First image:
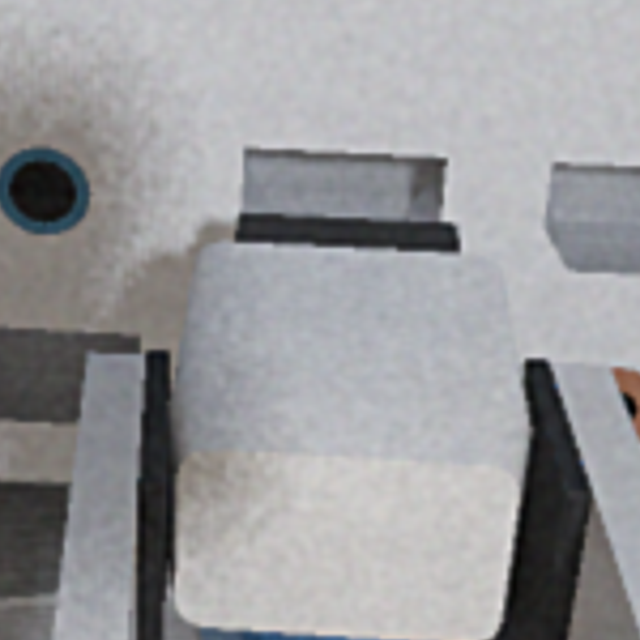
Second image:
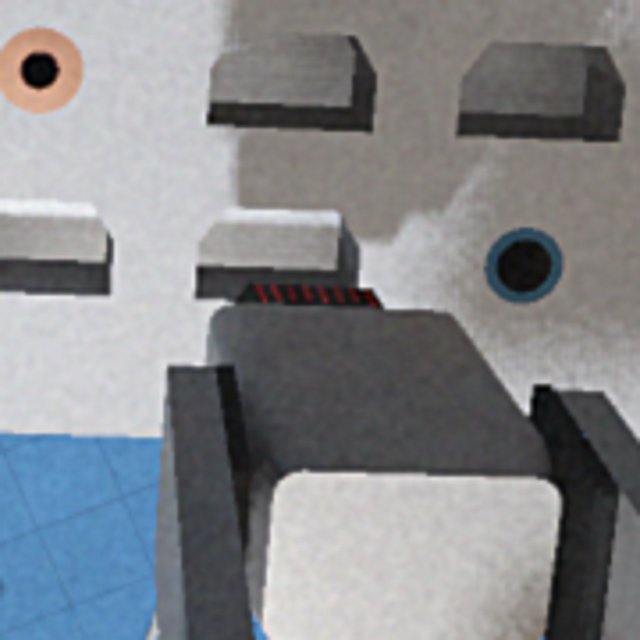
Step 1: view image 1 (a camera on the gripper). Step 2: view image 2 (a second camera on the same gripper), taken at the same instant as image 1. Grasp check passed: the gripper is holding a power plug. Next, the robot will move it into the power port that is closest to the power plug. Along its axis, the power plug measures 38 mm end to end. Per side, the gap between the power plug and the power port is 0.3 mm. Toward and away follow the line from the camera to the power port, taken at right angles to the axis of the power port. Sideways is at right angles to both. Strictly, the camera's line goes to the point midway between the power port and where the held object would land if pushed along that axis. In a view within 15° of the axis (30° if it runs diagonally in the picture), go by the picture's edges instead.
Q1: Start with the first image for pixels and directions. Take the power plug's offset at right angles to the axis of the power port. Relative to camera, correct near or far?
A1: Far

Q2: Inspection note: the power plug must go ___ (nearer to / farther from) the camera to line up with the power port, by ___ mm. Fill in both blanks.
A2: Farther from, 2 mm
